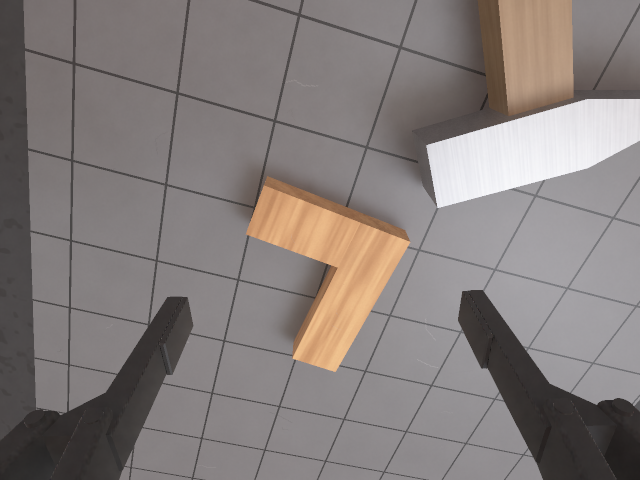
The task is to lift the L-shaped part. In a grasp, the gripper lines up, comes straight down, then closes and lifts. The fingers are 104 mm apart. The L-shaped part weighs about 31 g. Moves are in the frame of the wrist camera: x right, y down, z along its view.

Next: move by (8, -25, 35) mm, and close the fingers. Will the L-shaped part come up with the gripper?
No
